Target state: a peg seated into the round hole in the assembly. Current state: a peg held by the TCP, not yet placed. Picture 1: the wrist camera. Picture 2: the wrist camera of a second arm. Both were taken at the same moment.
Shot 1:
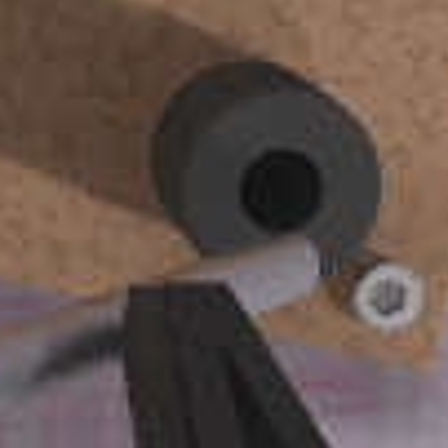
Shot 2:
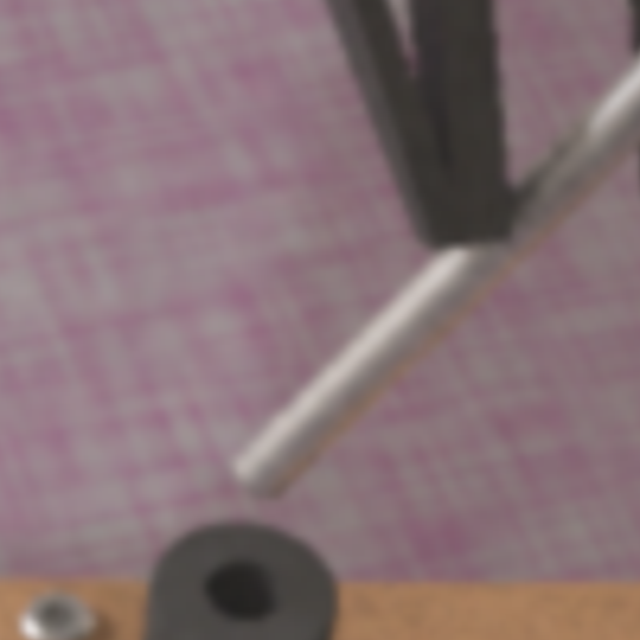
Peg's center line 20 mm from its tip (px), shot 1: (165, 310)
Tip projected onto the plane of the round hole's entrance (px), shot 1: (268, 237)
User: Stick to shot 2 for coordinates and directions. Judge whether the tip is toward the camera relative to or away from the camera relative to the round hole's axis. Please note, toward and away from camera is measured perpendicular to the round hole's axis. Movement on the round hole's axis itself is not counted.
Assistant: Away
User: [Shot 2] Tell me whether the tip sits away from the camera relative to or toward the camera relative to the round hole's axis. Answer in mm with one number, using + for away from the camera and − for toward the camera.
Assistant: 3.5
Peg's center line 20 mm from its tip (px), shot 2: (423, 313)
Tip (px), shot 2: (253, 480)
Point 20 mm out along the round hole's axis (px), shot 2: (270, 419)
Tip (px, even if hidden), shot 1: (292, 263)
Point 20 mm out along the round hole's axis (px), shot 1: (339, 246)
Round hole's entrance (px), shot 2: (244, 590)
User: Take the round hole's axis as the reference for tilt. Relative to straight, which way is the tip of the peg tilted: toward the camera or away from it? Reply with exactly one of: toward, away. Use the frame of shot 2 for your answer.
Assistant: toward
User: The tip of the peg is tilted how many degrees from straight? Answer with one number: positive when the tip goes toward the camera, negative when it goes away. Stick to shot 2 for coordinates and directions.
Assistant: +14°
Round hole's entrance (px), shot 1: (281, 190)
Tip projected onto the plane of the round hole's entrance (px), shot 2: (241, 556)
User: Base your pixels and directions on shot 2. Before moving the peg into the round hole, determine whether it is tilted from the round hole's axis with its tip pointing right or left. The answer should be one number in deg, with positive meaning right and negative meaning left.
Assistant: -32
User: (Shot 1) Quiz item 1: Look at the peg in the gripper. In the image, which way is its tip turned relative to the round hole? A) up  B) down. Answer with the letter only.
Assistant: B
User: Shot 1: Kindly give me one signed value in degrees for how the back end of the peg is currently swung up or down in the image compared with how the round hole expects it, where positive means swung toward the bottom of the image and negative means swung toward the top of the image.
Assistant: -2°
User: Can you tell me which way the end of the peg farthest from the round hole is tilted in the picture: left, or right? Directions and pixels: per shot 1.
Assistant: Left
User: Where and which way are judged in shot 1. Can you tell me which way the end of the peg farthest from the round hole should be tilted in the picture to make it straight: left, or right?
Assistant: Right
